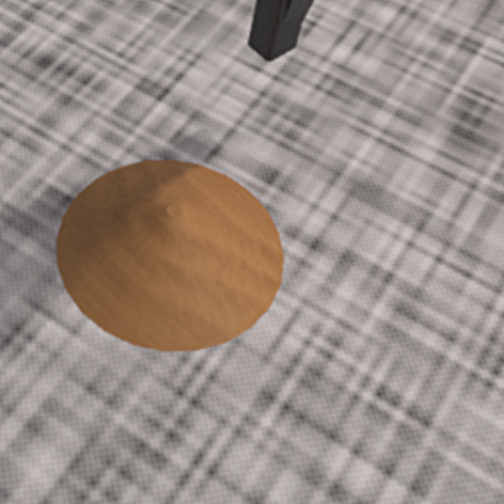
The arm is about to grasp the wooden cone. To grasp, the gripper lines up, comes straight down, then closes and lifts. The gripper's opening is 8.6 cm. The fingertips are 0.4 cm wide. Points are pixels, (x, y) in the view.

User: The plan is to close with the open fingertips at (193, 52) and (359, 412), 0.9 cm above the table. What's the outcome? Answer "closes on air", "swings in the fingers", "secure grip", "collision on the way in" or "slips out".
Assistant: closes on air
